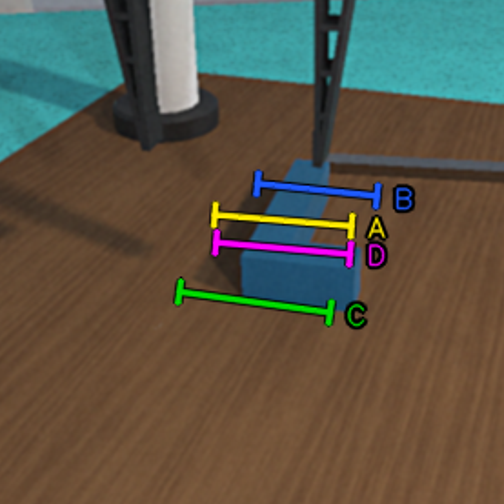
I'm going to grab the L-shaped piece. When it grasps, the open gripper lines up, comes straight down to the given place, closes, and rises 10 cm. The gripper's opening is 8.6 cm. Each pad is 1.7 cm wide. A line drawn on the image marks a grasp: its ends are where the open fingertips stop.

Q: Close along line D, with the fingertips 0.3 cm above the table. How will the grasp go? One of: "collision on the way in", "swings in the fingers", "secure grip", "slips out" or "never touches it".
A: secure grip
